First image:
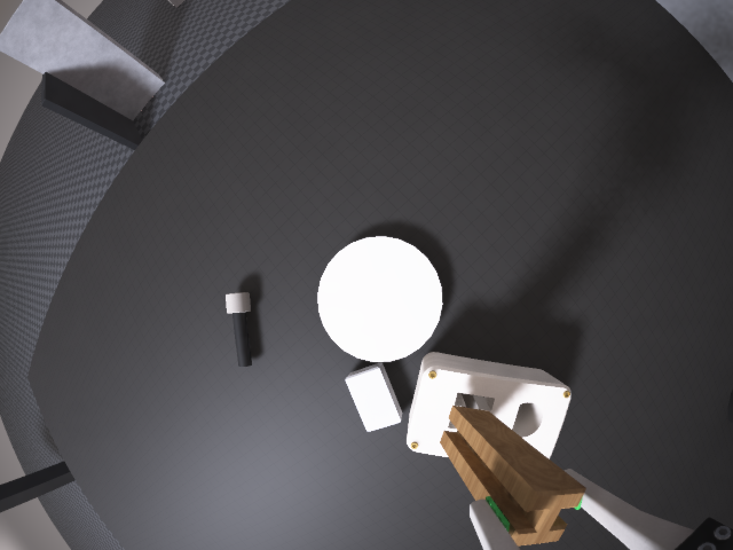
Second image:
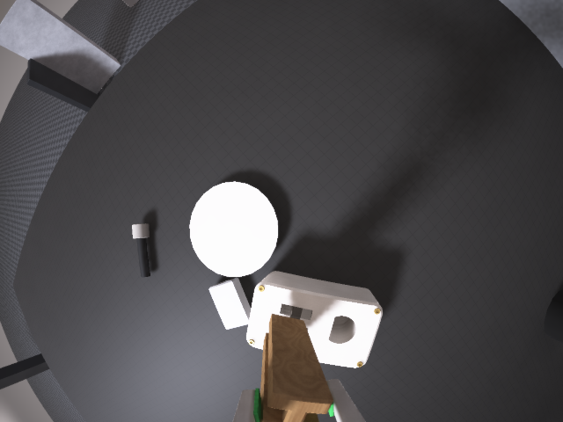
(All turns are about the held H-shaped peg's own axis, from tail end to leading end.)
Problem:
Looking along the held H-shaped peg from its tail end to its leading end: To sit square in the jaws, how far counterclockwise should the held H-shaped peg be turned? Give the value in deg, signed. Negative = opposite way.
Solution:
22
